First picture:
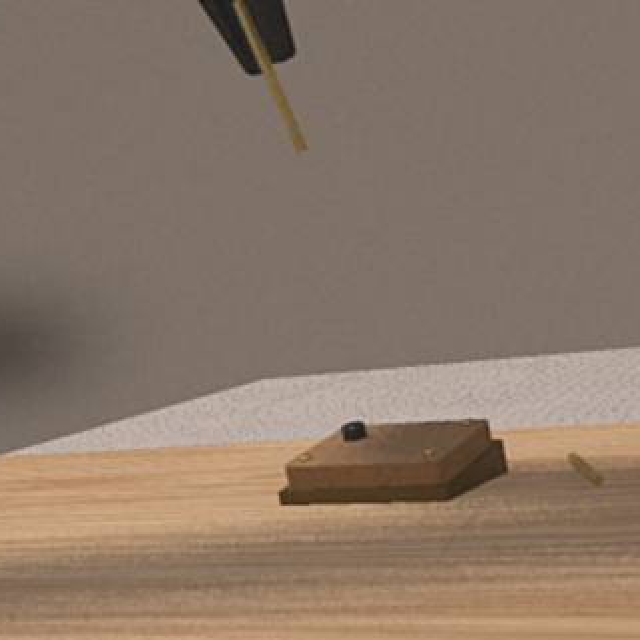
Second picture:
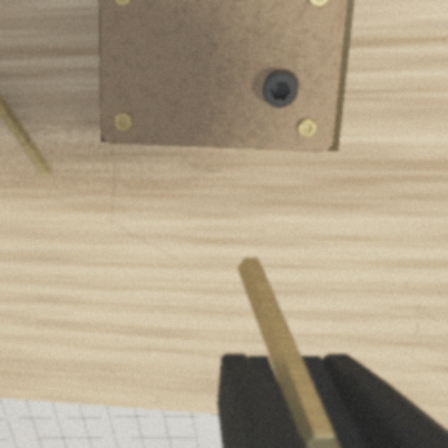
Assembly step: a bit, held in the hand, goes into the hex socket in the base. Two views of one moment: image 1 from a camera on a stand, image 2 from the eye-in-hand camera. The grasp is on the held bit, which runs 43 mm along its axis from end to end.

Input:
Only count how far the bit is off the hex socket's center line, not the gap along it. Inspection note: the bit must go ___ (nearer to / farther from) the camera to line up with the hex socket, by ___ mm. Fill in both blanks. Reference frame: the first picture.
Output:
Nearer to, 4.8 mm

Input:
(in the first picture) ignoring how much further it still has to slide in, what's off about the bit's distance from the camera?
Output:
it's too far

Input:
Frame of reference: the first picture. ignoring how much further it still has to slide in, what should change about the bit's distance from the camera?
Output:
make it closer

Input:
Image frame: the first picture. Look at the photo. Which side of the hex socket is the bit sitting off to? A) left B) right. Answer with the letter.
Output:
B

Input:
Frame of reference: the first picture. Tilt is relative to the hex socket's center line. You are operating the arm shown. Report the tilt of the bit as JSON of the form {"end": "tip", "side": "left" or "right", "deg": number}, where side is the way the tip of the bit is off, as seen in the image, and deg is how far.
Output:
{"end": "tip", "side": "right", "deg": 11}

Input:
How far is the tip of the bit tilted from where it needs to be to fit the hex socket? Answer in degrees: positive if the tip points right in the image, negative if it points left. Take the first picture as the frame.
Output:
+11°

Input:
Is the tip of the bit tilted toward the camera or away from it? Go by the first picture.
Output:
toward
